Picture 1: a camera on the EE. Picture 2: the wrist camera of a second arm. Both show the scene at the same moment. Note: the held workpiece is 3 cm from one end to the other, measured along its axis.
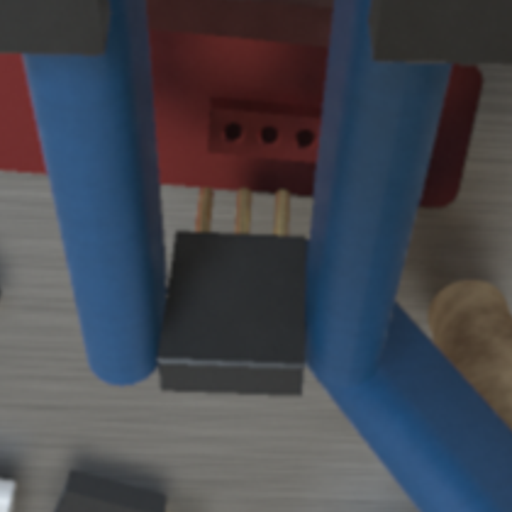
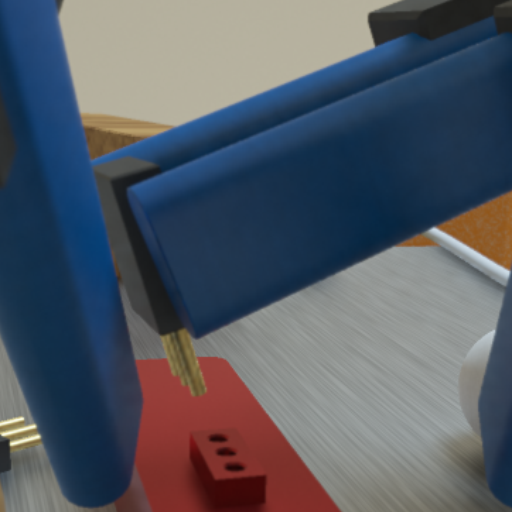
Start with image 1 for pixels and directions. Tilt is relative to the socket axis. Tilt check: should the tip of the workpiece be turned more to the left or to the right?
left

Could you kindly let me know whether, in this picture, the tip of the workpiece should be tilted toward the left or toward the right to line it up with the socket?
The tip should be tilted toward the left.

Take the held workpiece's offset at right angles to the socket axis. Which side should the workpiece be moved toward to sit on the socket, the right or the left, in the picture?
right

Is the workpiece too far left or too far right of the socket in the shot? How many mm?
Left, 3.6 mm

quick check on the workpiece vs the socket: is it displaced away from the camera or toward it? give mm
away from the camera, 4.2 mm

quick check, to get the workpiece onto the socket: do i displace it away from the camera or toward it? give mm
toward the camera, 4.2 mm

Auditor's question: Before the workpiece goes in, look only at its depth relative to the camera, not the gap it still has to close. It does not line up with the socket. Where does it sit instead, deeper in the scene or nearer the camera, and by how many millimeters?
Deeper in the scene, 4.2 mm

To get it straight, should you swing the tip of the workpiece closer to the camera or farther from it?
farther

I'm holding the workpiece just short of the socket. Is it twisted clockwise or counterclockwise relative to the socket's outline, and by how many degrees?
Counterclockwise, 5 degrees.

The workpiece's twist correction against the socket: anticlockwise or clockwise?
The twist correction is clockwise.
